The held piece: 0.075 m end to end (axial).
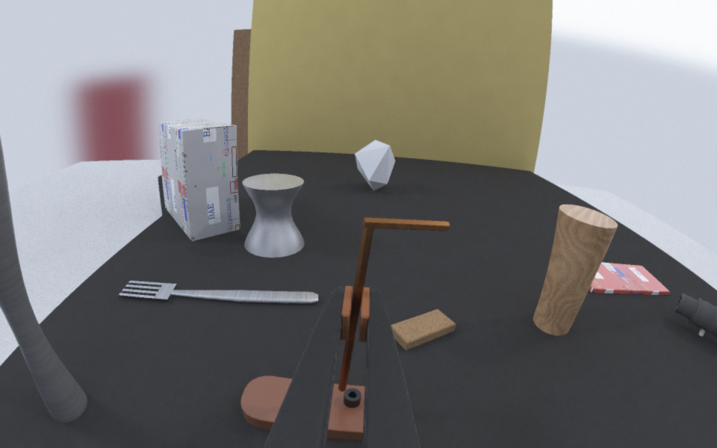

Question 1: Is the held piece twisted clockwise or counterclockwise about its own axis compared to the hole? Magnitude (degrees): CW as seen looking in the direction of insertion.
Unclear from this view: probably between 1 degree clockwise and 38 degrees counterclockwise. A closer look or another angle would help.

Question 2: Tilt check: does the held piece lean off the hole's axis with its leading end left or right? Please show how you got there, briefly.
Leading end at (342, 389)
50 mm back along its center line: (358, 290)
If it were straight, that would be at (348, 288)
The difference has a component of 9.8 px right
At about 3.09 px/mm, that's 9.8 / 3.09 = 3.2 mm
Its rear end leans asin(3.2 / 50) = 4° that way, so its leading end points left
=> Left

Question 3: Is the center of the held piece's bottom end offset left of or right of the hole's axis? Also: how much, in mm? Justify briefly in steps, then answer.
Leading end at (342, 389), hole at (352, 394)
Gap along the axis ≈ 3.1 mm
Pushed straight in, it lands at (341, 393)
Its miss has a component of 10.9 px left
Scale that way ≈ 2.43 px/mm
Offset = 10.9 / 2.43 = 4.5 mm
=> Left, 4.5 mm

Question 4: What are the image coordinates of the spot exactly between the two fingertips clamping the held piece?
(356, 298)

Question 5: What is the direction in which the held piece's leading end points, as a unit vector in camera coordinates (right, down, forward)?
[-0.13, 0.91, 0.39]
